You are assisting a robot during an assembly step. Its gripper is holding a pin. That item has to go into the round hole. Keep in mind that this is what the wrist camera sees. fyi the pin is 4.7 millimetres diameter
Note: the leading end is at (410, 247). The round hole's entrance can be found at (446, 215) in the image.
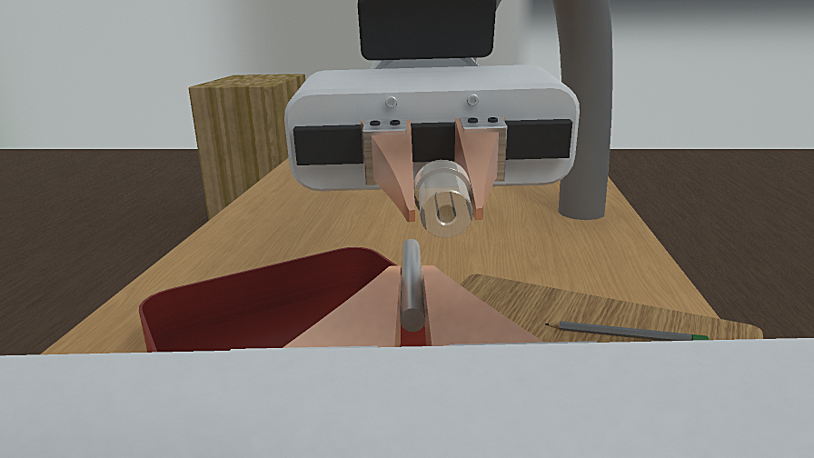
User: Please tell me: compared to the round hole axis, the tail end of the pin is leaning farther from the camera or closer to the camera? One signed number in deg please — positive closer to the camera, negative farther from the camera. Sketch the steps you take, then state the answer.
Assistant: If it were straight, the pin would be seen about 26° from end-on
It's seen about 16° from end-on
Its tail end leans 26 - 16 = 10° closer to the camera, so its leading end points farther from the camera
Final answer: 10
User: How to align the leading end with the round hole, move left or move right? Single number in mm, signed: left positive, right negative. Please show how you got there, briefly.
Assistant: Leading end at (410, 247), round hole at (446, 215)
Gap along the axis ≈ 18.7 mm
Pushed straight in, it lands at (409, 219)
Its miss has a component of 37.0 px left
Scale that way ≈ 3.39 px/mm
Offset = 37.0 / 3.39 = 10.9 mm
Final answer: -10.9
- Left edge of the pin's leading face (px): (402, 248)
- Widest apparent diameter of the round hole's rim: 19 px
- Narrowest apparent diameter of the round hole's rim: 17 px
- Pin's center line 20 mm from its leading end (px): (411, 270)
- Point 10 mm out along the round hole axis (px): (449, 229)
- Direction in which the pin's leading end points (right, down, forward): [0.00, -0.24, 0.97]
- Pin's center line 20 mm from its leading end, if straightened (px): (412, 285)
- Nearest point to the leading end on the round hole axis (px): (451, 242)
